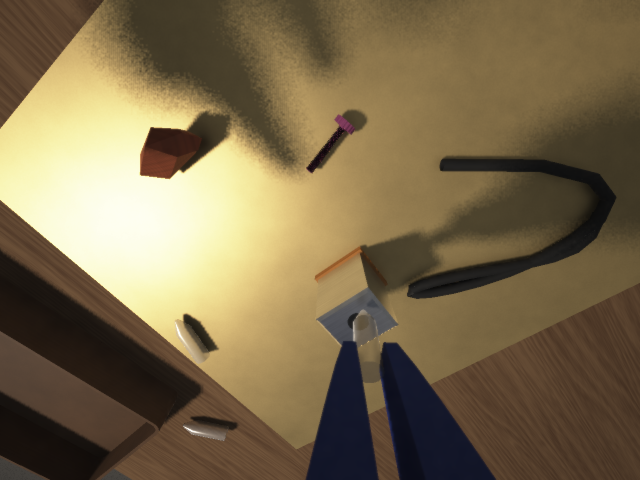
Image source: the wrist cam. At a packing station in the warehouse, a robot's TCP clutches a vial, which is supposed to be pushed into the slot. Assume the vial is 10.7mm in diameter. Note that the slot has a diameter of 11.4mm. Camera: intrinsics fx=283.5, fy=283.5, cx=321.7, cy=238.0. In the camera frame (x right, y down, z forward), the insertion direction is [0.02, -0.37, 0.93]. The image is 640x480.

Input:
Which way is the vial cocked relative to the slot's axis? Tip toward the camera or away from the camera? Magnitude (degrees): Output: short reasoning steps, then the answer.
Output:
If it were straight, the vial would be seen about 37° from end-on
It's seen about 36° from end-on
Its rear end leans 37 - 36 = 1° toward the camera, so its tip points away from the camera
Final answer: Away, 1°
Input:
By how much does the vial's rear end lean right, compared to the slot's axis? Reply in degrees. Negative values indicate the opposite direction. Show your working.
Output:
Tip at (363, 311)
30 mm back along its center line: (368, 357)
If it were straight, that would be at (371, 358)
The difference has a component of 3.4 px left
At about 2.54 px/mm, that's 3.4 / 2.54 = 1.3 mm
Its rear end leans asin(1.3 / 30) = 2° that way, so its tip points right
Final answer: -2
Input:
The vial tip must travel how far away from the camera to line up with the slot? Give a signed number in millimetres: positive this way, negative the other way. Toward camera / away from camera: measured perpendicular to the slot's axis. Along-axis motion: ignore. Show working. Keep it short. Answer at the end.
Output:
Tip at (363, 311), slot at (358, 321)
Gap along the axis ≈ 4.4 mm
Pushed straight in, it lands at (362, 306)
Its miss has a component of 14.5 px toward the camera
Scale that way ≈ 1.61 px/mm
Offset = 14.5 / 1.61 = 9.0 mm
Final answer: 9.0
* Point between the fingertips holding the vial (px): (367, 354)
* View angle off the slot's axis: 39°
